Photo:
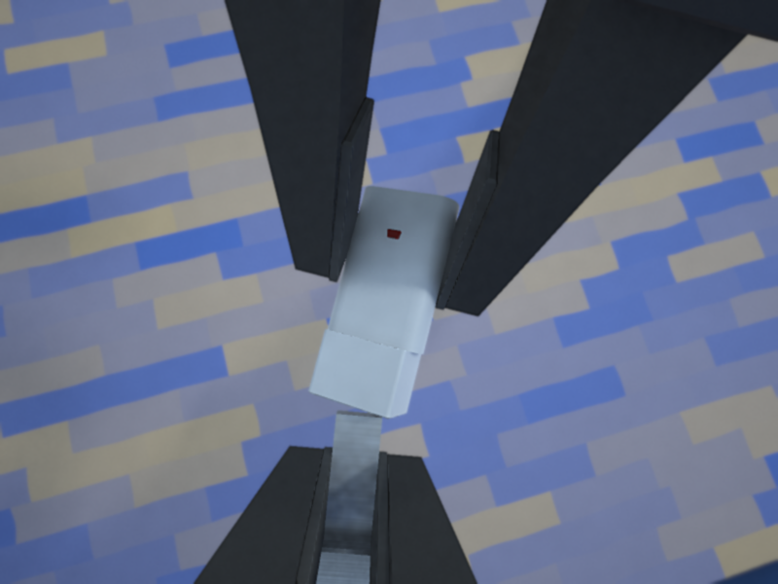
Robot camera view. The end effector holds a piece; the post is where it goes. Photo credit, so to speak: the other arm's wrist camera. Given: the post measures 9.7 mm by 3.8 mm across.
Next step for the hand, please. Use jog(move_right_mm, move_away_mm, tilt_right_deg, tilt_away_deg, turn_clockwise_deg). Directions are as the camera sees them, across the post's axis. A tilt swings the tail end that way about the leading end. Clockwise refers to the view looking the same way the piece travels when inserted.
jog(0.5, -0.6, -9, -1, -22)

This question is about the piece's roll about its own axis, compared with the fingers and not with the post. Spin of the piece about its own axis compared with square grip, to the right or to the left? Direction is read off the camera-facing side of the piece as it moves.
left

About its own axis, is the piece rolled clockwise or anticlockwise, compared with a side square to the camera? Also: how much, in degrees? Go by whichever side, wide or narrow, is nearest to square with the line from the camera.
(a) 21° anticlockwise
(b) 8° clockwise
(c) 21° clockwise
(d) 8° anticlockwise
c

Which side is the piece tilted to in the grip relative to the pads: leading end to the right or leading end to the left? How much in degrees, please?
0°

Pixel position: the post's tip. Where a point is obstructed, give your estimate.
(359, 413)

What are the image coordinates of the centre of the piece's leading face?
(358, 403)

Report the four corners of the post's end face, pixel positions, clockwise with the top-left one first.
(337, 410), (381, 413), (382, 417), (336, 413)

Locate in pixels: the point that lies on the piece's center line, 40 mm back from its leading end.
(404, 225)

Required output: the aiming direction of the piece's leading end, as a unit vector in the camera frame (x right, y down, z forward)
[-0.25, 0.97, -0.08]

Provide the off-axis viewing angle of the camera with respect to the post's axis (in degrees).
78°

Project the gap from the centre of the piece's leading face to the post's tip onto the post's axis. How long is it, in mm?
2.1 mm

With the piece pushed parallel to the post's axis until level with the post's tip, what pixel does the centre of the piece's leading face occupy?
(357, 413)

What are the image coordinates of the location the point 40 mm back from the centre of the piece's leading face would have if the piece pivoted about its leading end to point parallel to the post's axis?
(376, 219)
